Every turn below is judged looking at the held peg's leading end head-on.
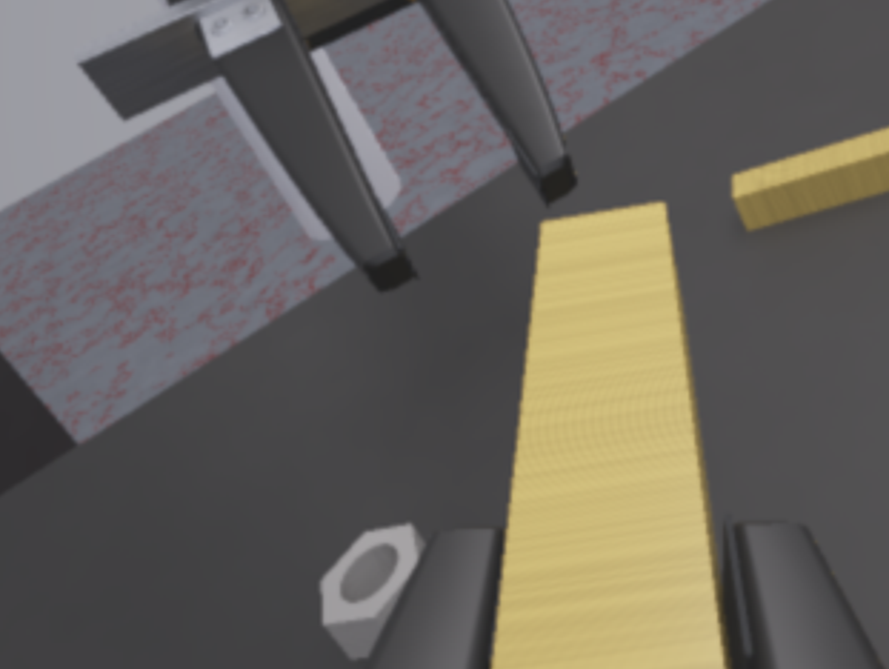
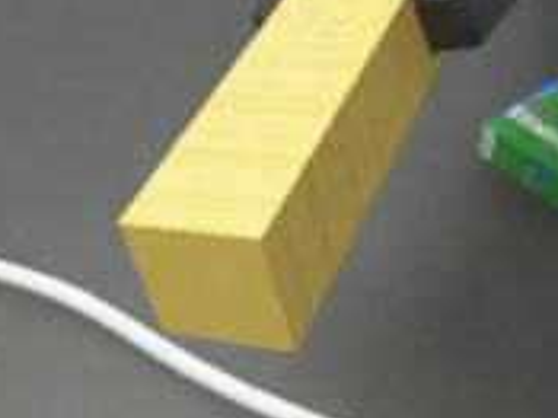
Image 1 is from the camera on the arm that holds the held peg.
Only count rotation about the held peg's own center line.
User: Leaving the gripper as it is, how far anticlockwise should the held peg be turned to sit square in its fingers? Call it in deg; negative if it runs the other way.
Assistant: 9

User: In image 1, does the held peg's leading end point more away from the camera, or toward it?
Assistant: Away

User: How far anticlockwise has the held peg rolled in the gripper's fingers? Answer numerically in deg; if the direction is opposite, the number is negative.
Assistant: -9

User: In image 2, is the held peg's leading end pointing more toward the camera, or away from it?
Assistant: Toward
